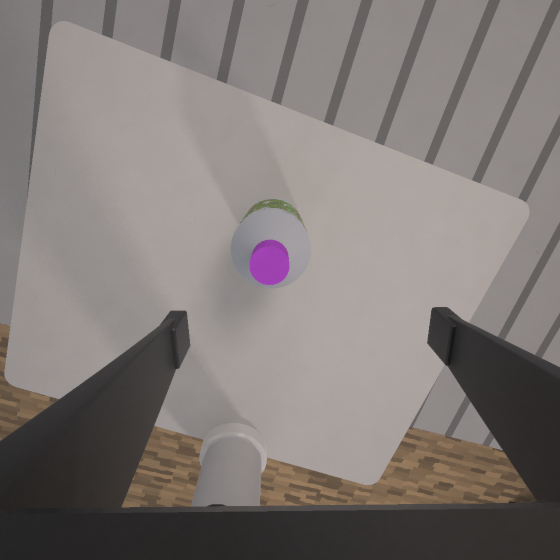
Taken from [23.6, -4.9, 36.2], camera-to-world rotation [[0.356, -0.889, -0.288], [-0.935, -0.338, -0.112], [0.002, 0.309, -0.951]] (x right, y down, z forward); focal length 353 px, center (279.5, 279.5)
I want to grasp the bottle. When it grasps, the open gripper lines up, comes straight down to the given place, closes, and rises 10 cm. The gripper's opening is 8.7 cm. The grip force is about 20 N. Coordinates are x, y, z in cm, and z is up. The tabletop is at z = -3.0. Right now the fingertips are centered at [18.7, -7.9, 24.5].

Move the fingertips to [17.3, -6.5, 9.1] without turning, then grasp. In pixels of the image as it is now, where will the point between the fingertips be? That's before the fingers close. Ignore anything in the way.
[270, 251]

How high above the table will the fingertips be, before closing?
12.1 cm

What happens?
It's held firmly, and lifts cleanly.

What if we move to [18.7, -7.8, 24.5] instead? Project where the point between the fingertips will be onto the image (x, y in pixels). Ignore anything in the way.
[307, 326]

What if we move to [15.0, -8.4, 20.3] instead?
[283, 356]
